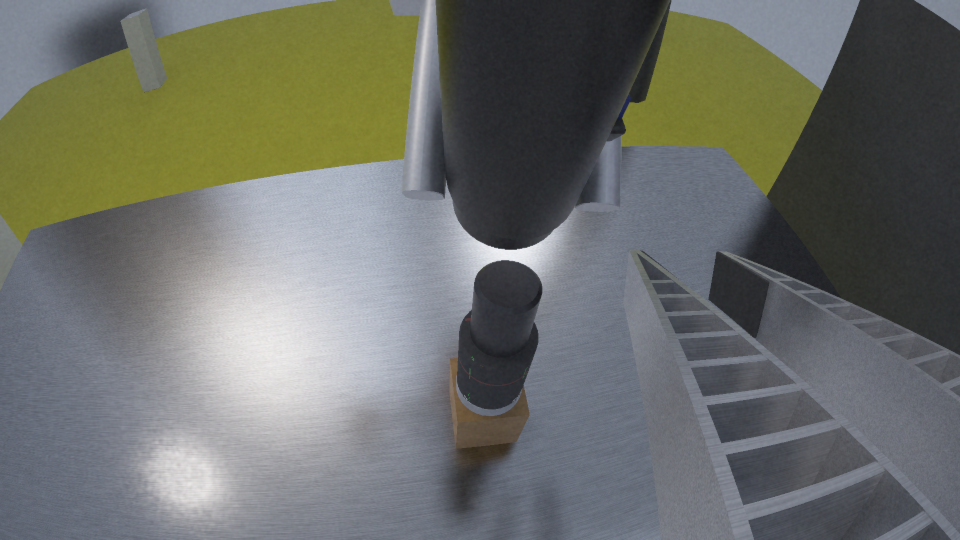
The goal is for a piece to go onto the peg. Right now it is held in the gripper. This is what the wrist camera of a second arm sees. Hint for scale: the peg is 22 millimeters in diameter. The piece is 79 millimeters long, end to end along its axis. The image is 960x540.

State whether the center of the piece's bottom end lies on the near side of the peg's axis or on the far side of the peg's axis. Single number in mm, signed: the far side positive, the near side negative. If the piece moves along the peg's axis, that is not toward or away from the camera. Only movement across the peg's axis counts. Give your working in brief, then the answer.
Bottom at [508, 199], peg at [509, 283]
Gap along the axis ≈ 28.8 mm
Pushed straight on, it lands at [498, 266]
Its miss has a component of 14.6 px to the far side
Scale that way ≈ 2.4 px/mm
Offset = 14.6 / 2.4 = 6.1 mm
Final answer: 6.1
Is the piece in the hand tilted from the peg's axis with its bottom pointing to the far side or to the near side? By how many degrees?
Far side, 20°
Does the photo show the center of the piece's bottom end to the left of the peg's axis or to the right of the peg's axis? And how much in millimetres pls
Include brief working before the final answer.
Bottom at [508, 199], peg at [509, 283]
Gap along the axis ≈ 28.8 mm
Pushed straight on, it lands at [498, 266]
Its miss has a component of 13.6 px left
Scale that way ≈ 3.12 px/mm
Offset = 13.6 / 3.12 = 4.4 mm
Final answer: Left, 4.4 mm
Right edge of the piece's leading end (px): [562, 209]
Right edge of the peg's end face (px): [538, 288]
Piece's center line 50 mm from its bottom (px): [533, 67]
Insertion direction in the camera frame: [-0.06, 0.64, 0.76]
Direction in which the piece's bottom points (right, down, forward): [-0.03, 0.34, 0.94]
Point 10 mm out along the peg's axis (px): [513, 262]
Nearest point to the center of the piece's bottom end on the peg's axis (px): [521, 216]
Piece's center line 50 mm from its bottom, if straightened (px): [531, 23]
